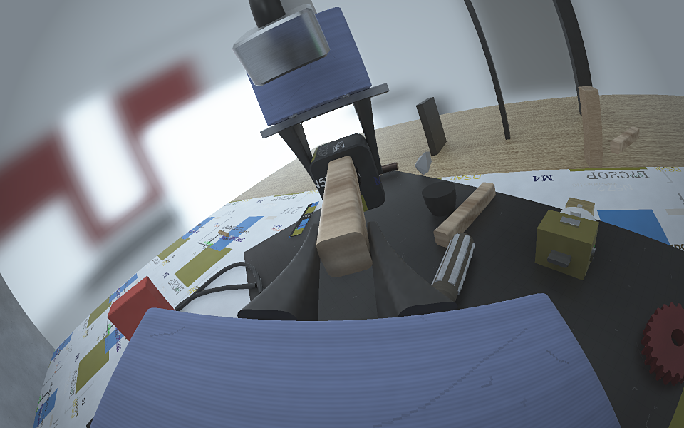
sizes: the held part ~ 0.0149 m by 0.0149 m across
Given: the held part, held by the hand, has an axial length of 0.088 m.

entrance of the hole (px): (346,178)
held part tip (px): (342,169)
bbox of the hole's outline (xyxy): [329, 162, 362, 193]
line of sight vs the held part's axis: 17 degrees
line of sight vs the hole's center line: 22 degrees
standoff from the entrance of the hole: 2 mm
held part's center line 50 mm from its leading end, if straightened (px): (344,208)
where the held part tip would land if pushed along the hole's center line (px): (342,168)
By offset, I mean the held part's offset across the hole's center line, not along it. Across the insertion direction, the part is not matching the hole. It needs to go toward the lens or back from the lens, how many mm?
Back from the lens, 7 mm.
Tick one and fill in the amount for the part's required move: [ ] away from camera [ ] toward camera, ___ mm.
Away from camera, 7 mm
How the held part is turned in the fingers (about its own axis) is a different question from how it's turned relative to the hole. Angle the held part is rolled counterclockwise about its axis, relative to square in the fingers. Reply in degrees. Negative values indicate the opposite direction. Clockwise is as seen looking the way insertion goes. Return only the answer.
17
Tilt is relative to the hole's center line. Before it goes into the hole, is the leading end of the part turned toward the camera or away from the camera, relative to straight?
away
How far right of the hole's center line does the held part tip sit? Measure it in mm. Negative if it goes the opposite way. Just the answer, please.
-2
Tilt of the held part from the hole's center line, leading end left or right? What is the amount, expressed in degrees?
0 degrees
